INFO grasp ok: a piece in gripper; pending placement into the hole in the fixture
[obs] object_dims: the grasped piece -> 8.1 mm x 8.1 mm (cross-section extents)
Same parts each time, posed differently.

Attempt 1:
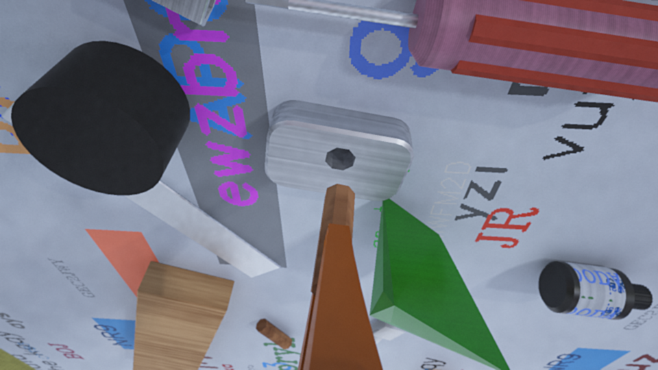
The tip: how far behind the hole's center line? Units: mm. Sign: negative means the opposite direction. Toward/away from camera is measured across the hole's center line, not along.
-1
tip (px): [339, 194]
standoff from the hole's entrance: 16 mm

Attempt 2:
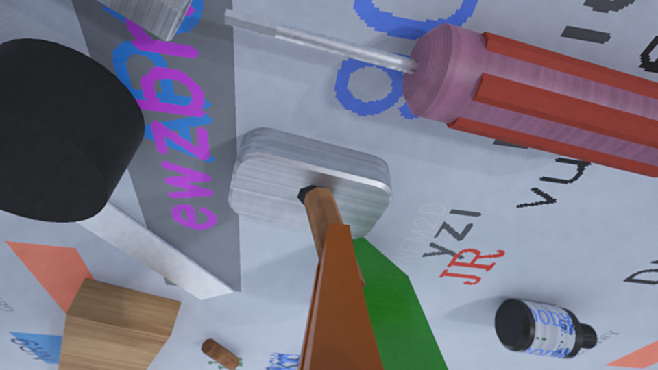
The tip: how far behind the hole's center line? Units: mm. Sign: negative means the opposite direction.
-1
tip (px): [318, 198]
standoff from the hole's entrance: 1 mm

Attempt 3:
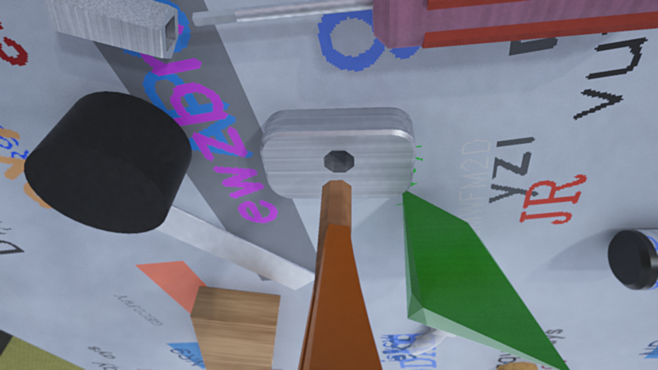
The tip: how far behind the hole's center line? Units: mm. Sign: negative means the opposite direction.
0
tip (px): [337, 189]
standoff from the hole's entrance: 11 mm

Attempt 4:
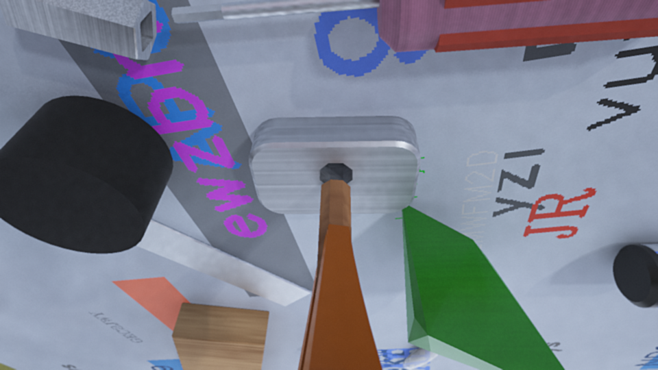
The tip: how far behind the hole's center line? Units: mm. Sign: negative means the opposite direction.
4
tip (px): [335, 189]
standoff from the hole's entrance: 1 mm
